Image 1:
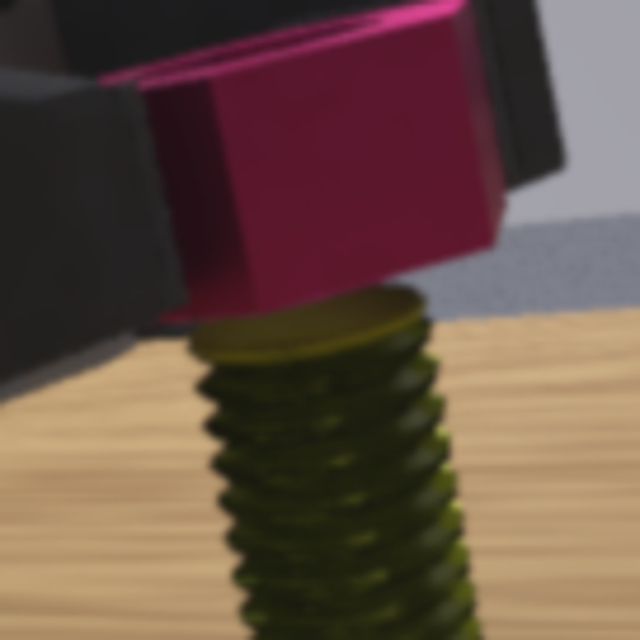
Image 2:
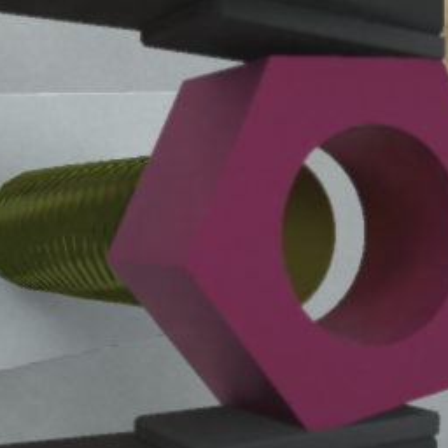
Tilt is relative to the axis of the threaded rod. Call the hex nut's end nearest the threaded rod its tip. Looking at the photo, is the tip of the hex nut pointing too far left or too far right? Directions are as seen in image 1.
It's pointing too far right.
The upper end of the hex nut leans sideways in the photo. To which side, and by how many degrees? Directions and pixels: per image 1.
Left, 2°
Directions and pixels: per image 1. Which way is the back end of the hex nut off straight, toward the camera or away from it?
Away from the camera, by 2°.
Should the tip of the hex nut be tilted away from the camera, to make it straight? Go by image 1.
Yes
